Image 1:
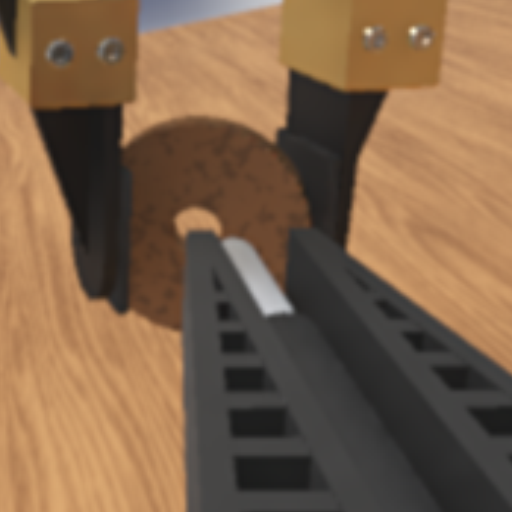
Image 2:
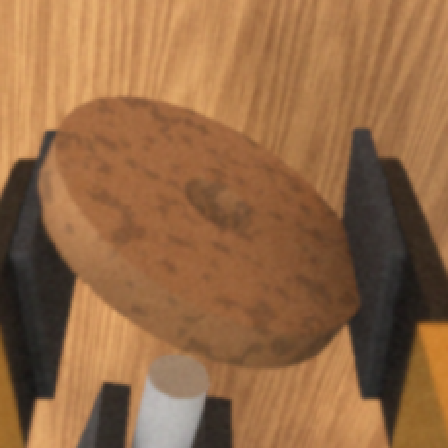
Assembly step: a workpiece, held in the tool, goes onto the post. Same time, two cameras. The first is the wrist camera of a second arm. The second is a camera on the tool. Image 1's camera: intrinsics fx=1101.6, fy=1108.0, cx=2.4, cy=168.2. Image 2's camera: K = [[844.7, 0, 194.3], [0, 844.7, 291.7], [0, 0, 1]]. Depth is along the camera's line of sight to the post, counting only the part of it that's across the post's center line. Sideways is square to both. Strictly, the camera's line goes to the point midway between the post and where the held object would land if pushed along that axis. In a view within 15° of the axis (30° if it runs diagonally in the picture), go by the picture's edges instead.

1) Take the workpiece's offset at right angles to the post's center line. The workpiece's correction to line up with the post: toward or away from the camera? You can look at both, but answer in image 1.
Toward

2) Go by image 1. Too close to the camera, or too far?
Too far.

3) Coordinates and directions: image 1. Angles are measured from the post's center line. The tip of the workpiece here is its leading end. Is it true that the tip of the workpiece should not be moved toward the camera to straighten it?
Yes

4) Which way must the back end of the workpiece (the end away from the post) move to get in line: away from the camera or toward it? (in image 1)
Toward it

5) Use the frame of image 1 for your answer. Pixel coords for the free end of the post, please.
(231, 263)

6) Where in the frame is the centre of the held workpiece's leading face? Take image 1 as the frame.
(196, 232)

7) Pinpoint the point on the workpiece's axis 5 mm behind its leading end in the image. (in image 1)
(199, 223)

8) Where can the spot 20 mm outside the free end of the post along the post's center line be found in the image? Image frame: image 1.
(207, 221)

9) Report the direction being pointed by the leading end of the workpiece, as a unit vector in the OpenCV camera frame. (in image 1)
[-0.27, 0.27, -0.93]

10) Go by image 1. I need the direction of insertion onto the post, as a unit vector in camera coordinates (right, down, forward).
[0.01, 0.28, -0.96]

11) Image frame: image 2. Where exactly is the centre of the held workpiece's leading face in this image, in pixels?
(195, 240)

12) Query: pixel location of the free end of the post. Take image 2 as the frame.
(179, 376)

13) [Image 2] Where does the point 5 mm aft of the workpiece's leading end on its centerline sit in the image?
(215, 209)

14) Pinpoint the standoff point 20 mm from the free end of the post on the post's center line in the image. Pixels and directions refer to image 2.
(209, 257)

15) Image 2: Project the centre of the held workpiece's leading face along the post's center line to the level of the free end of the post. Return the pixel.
(166, 363)

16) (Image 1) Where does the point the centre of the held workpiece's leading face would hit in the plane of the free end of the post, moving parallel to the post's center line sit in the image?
(219, 275)
